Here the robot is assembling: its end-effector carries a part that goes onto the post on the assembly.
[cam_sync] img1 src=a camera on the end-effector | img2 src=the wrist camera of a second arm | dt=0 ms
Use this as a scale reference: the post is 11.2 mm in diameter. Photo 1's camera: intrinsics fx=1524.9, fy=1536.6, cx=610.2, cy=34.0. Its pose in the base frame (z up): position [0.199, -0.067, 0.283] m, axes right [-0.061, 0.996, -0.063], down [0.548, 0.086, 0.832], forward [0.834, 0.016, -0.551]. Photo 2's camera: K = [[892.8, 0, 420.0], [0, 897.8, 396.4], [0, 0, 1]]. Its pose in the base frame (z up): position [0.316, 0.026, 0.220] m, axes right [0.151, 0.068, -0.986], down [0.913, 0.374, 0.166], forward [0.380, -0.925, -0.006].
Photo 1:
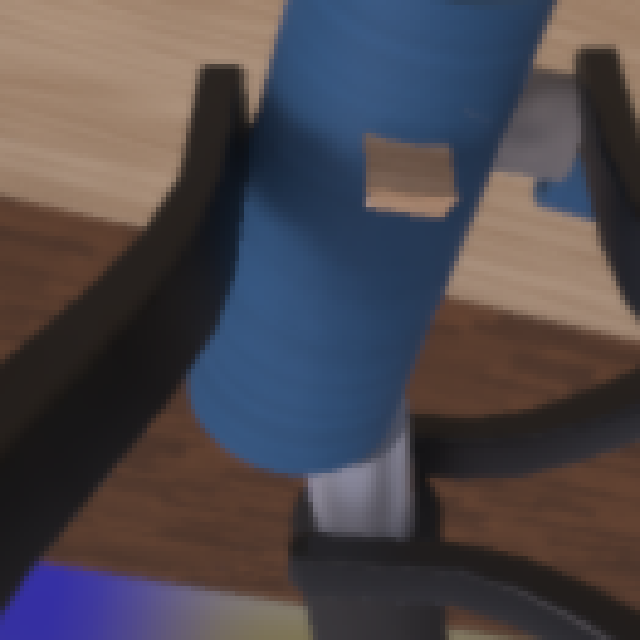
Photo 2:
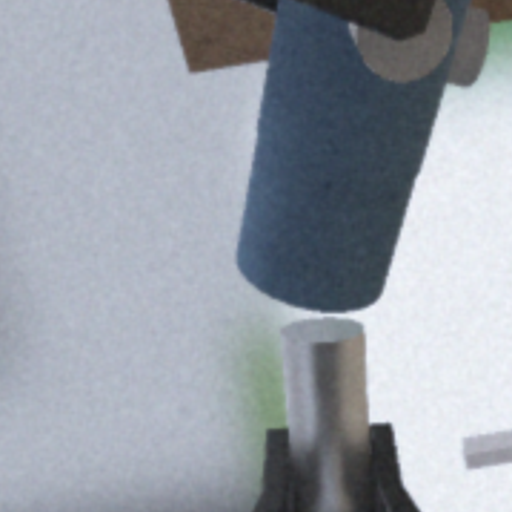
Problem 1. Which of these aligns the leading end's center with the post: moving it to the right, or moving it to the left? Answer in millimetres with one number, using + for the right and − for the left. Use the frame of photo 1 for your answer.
5.4

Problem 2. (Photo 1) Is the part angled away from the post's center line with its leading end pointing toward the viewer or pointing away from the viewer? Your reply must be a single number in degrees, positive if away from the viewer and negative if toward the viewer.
-11

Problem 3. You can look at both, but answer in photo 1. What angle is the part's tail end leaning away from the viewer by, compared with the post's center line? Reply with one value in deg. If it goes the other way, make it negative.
11

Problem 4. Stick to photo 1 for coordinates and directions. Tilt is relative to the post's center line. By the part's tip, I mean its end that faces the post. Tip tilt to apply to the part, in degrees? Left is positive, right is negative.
-19°

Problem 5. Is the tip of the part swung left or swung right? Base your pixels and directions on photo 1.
It's swung left.

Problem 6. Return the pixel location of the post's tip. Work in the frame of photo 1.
(352, 413)

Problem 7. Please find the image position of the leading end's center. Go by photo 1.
(293, 391)

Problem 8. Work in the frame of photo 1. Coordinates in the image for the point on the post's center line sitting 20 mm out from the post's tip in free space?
(339, 311)

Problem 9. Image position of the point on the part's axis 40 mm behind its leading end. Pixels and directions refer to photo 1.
(398, 69)

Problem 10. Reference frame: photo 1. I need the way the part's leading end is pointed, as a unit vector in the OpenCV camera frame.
[-0.33, 0.79, 0.52]

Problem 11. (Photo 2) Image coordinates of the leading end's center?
(310, 272)

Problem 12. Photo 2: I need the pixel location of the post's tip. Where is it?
(322, 329)

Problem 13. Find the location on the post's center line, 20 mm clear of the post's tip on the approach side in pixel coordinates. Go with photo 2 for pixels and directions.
(312, 174)

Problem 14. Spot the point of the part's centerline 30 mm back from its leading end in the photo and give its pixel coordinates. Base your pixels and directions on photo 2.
(363, 50)

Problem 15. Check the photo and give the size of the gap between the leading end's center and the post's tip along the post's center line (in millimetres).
6.4 mm

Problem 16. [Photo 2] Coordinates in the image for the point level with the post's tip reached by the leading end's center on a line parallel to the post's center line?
(314, 318)

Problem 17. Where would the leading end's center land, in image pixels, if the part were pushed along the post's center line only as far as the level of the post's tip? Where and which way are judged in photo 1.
(298, 421)

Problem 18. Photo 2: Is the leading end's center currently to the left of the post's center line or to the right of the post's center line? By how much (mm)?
left, 1.1 mm
